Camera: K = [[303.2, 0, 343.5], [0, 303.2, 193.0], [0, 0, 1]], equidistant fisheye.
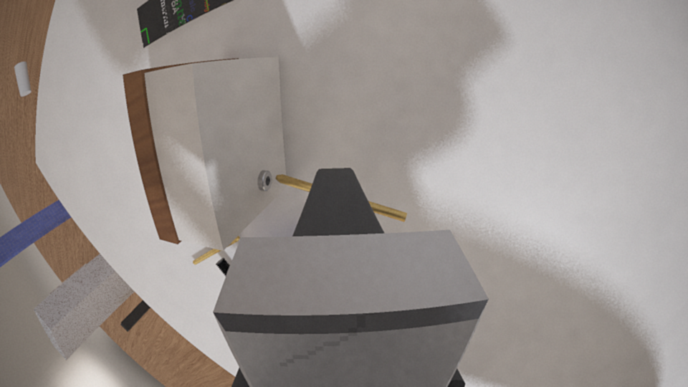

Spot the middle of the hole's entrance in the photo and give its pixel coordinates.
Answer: [267, 180]
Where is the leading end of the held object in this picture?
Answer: [276, 177]
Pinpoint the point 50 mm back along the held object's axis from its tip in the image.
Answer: [388, 212]
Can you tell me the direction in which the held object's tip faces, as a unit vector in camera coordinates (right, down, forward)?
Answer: [-0.95, -0.29, 0.12]
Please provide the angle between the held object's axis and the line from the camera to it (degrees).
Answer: 70 deg
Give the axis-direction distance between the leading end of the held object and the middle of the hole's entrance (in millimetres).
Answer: 3.4 mm
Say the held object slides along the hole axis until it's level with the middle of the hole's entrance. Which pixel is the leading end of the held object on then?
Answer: [269, 176]
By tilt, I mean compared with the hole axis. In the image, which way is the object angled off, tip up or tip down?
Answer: Tip up
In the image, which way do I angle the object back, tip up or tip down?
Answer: Tip down
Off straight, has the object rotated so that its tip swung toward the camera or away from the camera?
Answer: Toward the camera
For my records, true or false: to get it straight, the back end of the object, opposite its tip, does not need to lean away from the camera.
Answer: True
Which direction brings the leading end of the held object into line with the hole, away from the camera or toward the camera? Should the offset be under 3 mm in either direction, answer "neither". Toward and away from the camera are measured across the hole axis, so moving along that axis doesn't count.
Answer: neither
